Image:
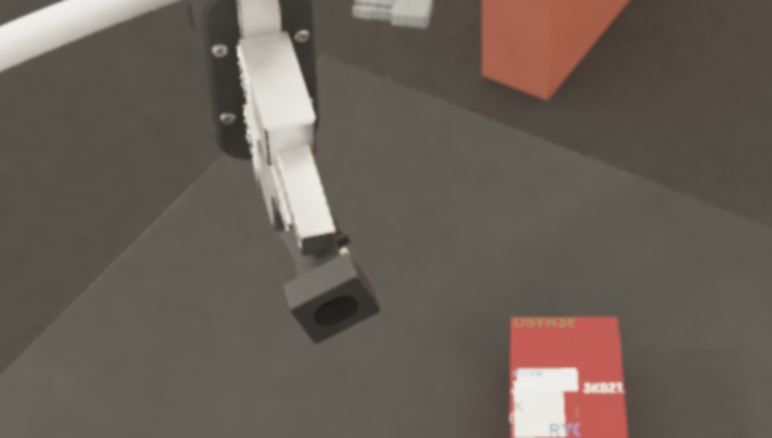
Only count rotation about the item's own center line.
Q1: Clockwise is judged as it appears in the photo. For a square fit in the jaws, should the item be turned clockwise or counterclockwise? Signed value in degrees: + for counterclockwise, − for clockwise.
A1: -21
